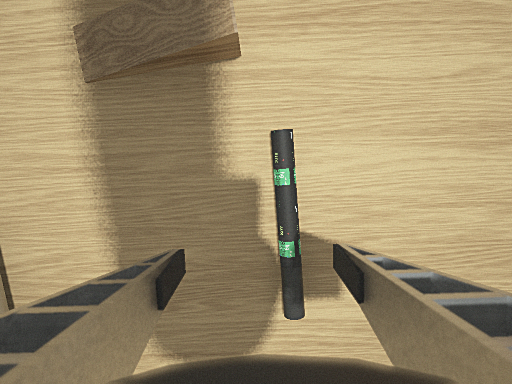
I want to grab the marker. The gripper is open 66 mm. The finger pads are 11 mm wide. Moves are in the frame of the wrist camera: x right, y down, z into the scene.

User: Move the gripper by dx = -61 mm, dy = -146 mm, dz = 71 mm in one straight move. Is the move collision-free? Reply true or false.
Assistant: false

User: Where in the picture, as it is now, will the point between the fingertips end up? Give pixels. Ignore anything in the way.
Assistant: (167, 19)

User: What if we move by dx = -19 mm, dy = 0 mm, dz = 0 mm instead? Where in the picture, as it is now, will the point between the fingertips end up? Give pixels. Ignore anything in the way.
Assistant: (217, 258)

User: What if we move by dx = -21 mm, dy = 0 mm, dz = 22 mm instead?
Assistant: (217, 249)

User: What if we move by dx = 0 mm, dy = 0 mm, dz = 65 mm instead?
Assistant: (258, 237)

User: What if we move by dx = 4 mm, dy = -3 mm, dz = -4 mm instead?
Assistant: (267, 252)
